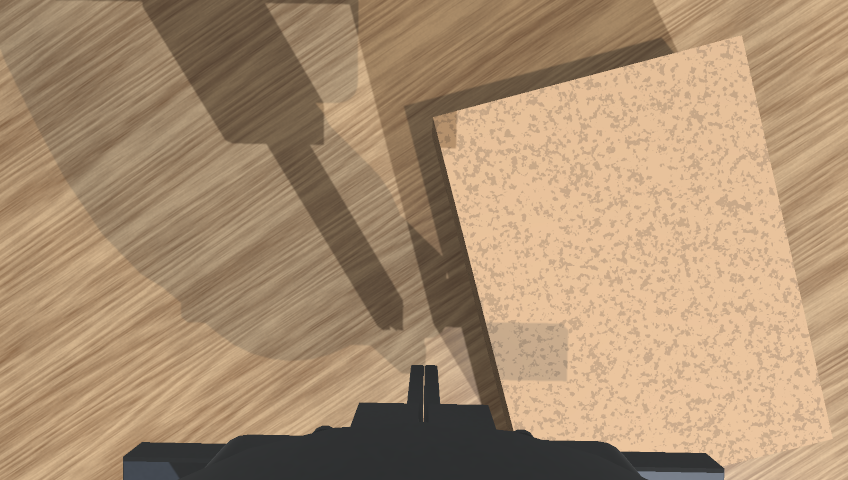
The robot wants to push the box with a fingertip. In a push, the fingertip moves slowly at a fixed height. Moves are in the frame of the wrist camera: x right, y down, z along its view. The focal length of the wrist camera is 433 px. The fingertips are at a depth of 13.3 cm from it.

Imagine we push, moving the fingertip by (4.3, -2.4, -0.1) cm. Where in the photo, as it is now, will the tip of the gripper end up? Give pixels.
(566, 301)

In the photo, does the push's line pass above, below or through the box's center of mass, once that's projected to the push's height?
Through it

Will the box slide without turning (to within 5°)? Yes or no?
Yes
